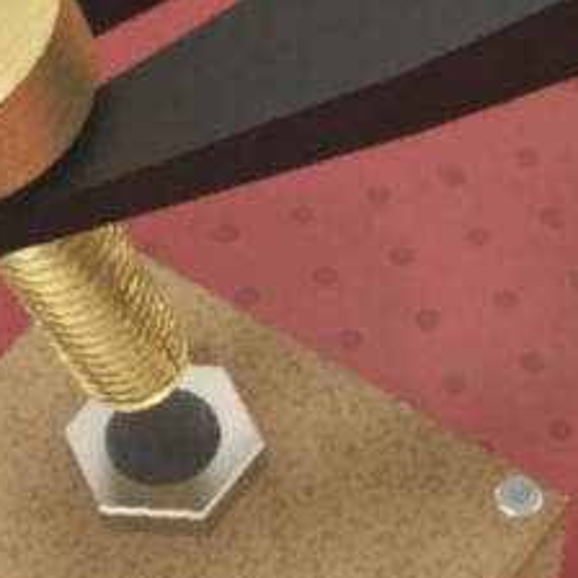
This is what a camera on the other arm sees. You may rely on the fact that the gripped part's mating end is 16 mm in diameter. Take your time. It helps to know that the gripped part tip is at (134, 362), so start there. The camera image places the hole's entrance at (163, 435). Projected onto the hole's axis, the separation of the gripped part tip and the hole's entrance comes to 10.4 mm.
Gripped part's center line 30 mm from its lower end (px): (58, 244)
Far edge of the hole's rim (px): (150, 388)
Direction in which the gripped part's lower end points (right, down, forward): [0.12, 0.33, 0.94]
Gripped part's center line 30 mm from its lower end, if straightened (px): (97, 223)
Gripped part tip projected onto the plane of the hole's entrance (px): (145, 404)

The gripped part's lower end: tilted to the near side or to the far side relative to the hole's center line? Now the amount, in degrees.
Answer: Far side, 3°

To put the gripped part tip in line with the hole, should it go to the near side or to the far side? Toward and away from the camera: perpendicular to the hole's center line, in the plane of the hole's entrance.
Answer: Near side

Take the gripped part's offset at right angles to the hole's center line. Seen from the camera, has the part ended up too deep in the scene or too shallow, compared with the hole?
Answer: Too deep
